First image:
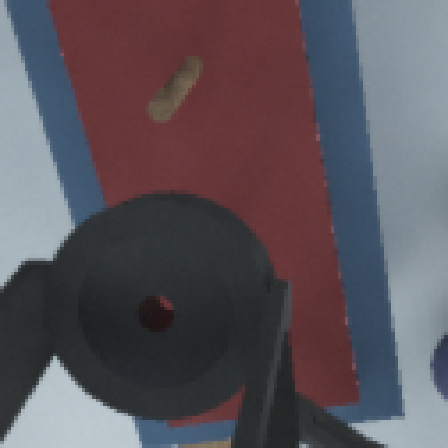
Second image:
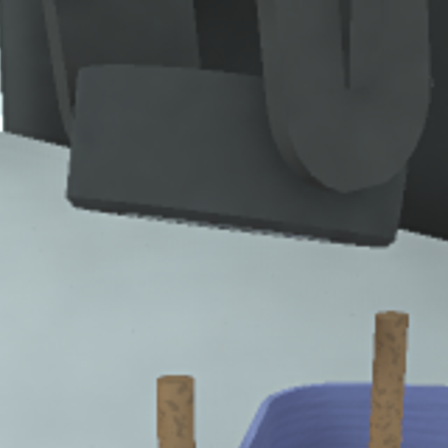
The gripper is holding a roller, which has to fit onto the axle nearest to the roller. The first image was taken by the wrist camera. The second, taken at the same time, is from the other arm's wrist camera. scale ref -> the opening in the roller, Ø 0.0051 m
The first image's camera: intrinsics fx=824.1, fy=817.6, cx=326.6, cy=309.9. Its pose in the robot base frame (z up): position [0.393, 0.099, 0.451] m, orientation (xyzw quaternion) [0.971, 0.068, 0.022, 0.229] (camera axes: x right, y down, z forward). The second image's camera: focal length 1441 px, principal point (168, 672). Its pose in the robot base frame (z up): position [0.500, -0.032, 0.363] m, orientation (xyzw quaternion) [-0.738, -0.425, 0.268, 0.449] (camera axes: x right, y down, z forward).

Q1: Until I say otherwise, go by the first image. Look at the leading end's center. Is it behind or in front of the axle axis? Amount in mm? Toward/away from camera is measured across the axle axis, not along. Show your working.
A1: The first image: leading end at (175, 294), axle at (208, 311)
The second image: leading end at (229, 227), axle at (175, 379)
Let g be the gap along the axis, d the offset away from the first image's camera, and s the offset to the right in the first image
s ≈ -5.7 mm
In the first image it looks -1.2 mm out along the axis: 0.46 g + 0.89 d + 0.04 s = -1.2
In the second image it looks 14.1 mm out along the axis: 0.96 g - 0.09 d - 0.25 s = 14.1
Solving: g = 12.5 mm, d = -7.6 mm
So: 7.6 mm in front
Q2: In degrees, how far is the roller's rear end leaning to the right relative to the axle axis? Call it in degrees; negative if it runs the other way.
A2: -7
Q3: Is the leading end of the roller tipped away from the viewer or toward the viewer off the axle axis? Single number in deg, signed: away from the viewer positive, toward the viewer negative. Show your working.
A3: Leading end at (175, 294)
10 mm back along its center line: (159, 310)
If it were straight, that would be at (164, 325)
The difference has a component of 11.7 px toward the viewer
At about 6.24 px/mm, that's 11.7 / 6.24 = 1.9 mm
Its rear end leans asin(1.9 / 10) = 11° that way, so its leading end points away from the viewer
So: +11
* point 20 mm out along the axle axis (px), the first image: (192, 371)
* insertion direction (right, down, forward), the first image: [-0.01, -0.45, 0.89]
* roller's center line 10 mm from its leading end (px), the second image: (244, 116)
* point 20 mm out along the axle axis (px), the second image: (173, 156)
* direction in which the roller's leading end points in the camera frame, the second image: [-0.12, 0.95, 0.28]
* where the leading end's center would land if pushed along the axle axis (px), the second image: (229, 357)
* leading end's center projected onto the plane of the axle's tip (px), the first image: (186, 262)
